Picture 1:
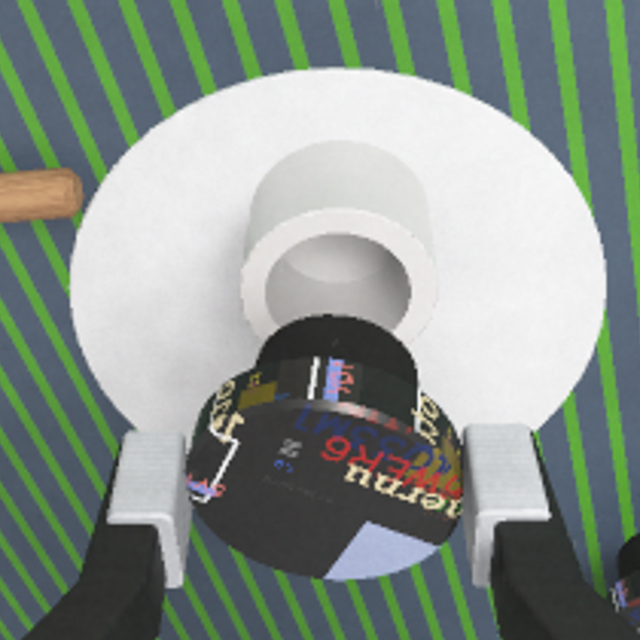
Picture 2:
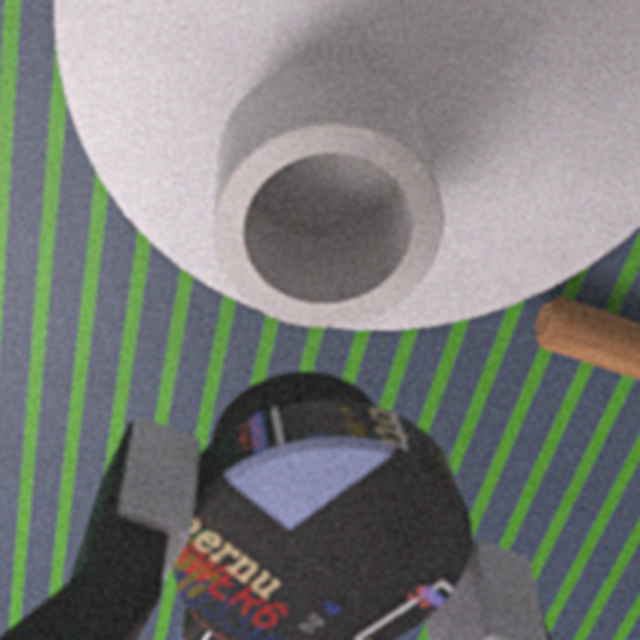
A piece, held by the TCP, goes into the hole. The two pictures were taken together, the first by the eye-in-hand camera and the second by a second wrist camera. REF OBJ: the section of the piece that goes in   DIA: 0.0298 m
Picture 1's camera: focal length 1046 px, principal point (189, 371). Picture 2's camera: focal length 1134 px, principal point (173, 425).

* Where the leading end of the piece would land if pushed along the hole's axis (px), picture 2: (290, 296)

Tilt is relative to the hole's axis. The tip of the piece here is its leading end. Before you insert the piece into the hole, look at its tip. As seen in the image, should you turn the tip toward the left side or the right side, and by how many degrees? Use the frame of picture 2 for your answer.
The right side, 6 degrees

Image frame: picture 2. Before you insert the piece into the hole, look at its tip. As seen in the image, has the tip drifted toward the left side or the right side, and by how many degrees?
The left side, 6 degrees
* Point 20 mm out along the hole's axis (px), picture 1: (336, 354)
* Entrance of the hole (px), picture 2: (327, 231)
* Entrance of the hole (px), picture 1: (337, 294)

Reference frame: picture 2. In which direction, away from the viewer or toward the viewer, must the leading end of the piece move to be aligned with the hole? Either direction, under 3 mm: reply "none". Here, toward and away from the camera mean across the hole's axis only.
Toward

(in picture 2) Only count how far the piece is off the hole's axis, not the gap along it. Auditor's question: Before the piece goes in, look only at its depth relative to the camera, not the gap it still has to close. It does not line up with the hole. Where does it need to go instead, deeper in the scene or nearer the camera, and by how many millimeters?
Nearer the camera, 13 mm
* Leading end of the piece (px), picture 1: (335, 375)
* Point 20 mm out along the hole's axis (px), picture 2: (333, 289)
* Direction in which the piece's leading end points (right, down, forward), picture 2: [-0.04, -0.59, 0.81]
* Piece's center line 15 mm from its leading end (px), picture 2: (310, 504)
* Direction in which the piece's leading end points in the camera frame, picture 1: [0.19, -0.69, 0.70]
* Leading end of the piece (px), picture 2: (297, 442)
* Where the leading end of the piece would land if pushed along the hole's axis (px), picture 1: (337, 234)
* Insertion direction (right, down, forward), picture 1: [0.12, -0.64, 0.76]
